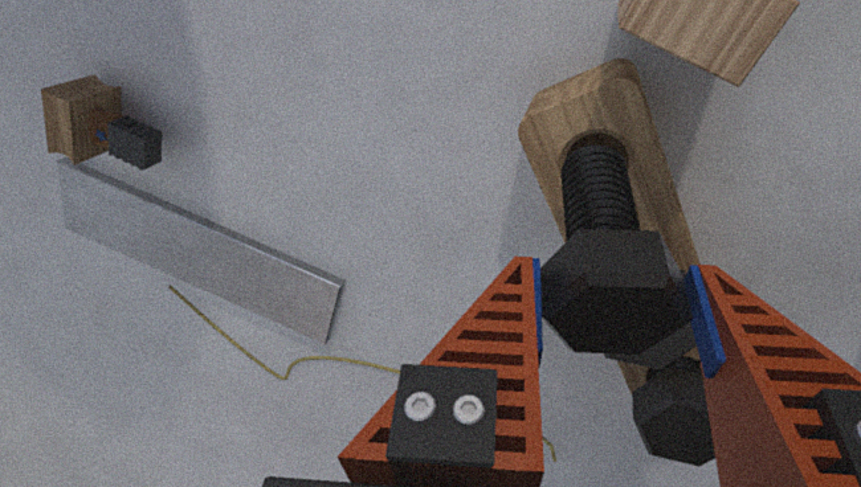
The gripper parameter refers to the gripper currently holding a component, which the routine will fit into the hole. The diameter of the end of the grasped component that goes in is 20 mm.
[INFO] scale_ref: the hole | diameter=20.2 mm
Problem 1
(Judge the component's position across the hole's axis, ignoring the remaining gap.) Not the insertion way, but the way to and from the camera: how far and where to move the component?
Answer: 2.0 mm farther from the camera
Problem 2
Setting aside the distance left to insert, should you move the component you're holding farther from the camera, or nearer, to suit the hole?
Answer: Farther
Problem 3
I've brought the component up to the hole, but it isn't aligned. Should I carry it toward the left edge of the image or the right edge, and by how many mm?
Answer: The right edge, 1.0 mm
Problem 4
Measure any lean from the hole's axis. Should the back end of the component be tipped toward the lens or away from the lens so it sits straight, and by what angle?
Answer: Toward the lens, 17°
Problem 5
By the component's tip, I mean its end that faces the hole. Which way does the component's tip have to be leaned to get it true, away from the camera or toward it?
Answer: Away
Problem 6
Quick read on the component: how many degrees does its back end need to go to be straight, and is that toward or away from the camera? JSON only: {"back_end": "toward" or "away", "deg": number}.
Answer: {"back_end": "toward", "deg": 17}
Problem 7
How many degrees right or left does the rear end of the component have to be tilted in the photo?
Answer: 8° left.
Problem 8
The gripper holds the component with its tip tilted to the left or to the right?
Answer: The tip is tilted to the left.
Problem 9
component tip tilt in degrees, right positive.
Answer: -8
